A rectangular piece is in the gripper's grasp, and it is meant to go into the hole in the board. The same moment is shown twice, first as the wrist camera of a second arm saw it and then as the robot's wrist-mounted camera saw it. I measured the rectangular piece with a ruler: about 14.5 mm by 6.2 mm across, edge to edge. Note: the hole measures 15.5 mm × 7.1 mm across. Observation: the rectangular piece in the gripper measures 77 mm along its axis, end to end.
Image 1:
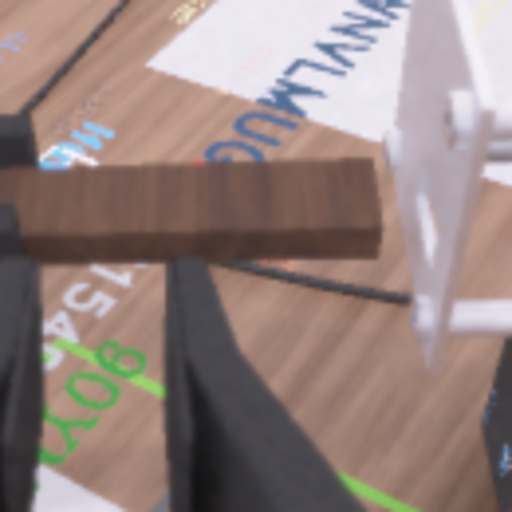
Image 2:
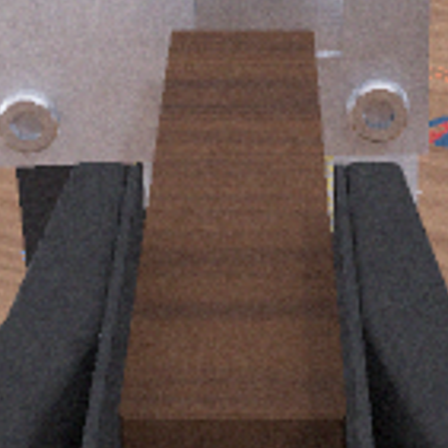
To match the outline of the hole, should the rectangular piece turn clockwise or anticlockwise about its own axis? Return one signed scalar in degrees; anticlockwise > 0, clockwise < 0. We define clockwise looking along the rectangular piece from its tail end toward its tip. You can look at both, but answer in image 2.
2

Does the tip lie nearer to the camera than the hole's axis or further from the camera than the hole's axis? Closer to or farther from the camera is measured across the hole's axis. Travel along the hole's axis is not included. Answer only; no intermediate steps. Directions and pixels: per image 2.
Further

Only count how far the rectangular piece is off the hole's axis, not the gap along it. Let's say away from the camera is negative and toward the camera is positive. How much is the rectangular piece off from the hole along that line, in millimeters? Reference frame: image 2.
-1 mm

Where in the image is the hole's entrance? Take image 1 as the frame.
[426, 212]

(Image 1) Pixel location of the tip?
[376, 207]

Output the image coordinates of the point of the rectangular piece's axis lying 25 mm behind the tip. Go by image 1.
[201, 211]

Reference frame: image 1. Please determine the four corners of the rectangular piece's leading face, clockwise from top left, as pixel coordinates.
[373, 157], [384, 227], [379, 259], [369, 189]

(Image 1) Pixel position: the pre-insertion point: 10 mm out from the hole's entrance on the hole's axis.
[353, 213]

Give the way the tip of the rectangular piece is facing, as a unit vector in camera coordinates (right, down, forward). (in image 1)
[0.99, -0.01, -0.10]

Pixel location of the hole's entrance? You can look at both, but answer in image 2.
[268, 26]

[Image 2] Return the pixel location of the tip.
[242, 58]

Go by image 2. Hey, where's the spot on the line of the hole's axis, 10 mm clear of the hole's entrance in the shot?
[268, 57]

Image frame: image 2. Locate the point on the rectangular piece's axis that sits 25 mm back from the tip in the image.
[240, 150]

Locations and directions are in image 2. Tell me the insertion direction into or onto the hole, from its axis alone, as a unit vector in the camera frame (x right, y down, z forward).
[0.00, -0.46, 0.89]

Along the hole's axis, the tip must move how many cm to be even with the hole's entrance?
0.6 cm

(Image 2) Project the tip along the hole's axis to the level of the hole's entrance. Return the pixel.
[243, 38]

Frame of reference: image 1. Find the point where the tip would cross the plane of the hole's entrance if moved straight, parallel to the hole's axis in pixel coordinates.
[422, 206]

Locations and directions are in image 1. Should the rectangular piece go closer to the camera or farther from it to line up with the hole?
Closer
